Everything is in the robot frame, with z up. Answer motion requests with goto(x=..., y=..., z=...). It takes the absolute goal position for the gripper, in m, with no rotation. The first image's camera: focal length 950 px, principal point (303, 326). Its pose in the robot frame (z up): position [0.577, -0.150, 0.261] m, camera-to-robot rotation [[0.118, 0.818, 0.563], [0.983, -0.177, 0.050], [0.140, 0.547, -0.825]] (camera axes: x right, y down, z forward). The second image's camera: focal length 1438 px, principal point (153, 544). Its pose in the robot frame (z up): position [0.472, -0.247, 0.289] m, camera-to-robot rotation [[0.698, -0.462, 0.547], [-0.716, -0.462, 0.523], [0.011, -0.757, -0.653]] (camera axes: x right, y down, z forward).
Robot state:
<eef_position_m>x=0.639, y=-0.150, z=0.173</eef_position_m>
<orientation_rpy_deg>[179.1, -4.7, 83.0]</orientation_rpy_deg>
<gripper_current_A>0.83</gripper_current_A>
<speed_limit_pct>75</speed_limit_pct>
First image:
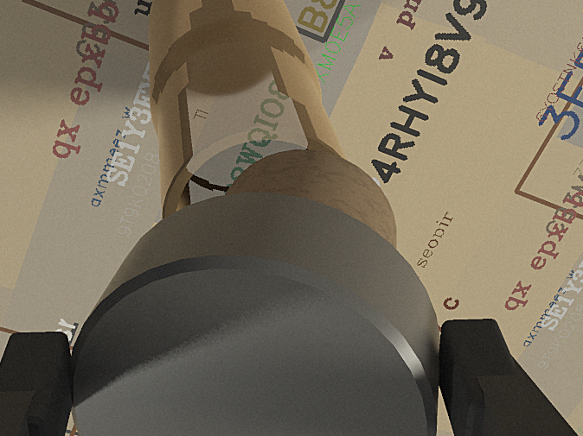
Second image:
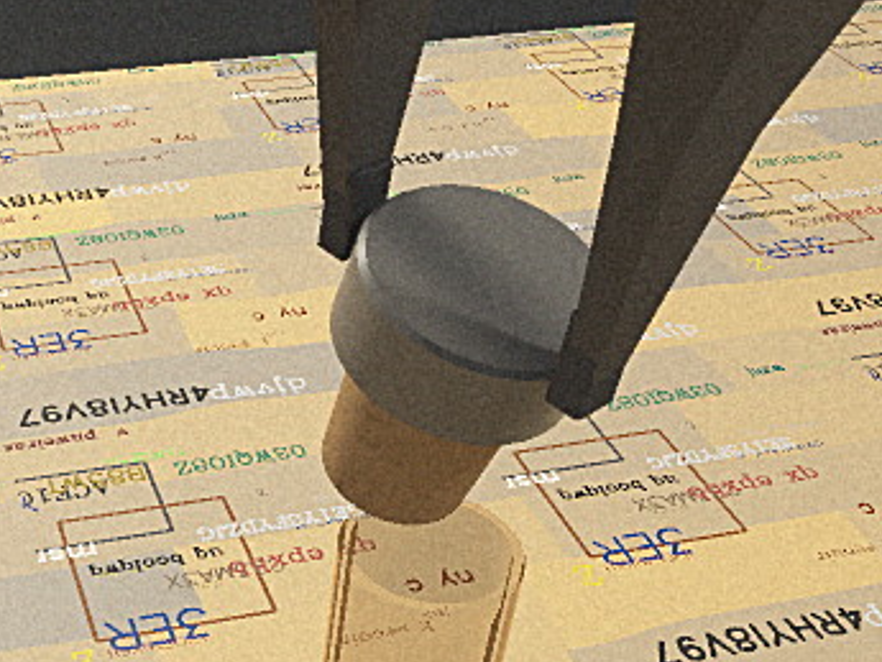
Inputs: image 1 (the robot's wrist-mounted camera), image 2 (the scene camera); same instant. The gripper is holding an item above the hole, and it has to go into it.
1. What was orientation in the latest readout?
[179.1, -4.7, 83.0]
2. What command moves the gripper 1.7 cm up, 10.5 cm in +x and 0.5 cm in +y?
goto(x=0.744, y=-0.145, z=0.190)
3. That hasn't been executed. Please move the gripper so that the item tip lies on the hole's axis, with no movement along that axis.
goto(x=0.647, y=-0.155, z=0.173)
